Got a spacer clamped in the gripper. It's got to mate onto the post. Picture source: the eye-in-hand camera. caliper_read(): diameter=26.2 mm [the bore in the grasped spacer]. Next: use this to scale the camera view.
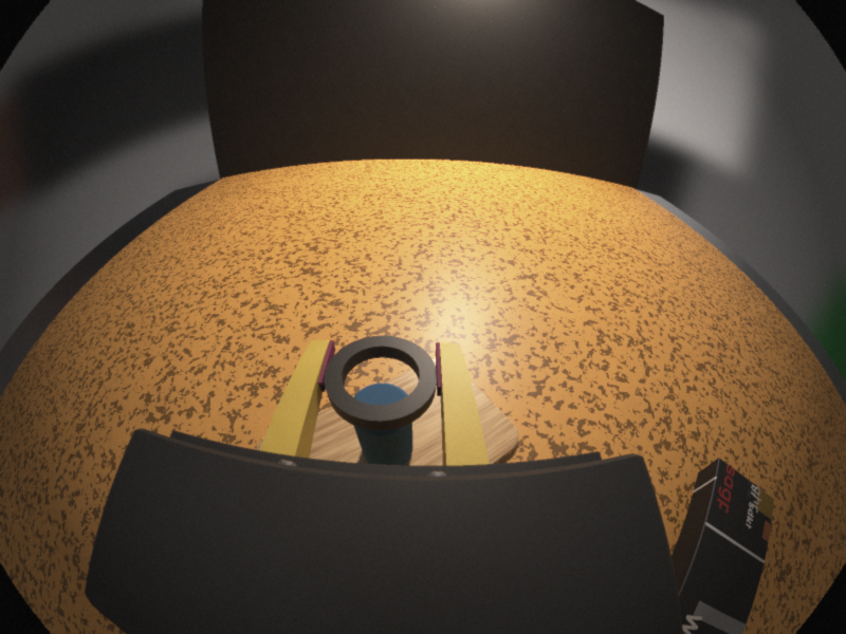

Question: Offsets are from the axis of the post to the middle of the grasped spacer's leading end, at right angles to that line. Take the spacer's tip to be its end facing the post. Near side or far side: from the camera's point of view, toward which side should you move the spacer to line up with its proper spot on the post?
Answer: Far side
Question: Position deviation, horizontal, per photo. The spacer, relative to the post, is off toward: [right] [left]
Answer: Right
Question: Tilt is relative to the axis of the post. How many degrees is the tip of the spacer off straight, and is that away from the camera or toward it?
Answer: 3°, toward the camera
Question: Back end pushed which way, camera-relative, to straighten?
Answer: Toward the camera.
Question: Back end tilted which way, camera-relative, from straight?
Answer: Away from the camera.
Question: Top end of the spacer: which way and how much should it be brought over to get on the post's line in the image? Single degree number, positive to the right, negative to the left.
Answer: -2°
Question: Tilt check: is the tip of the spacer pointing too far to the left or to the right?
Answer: left
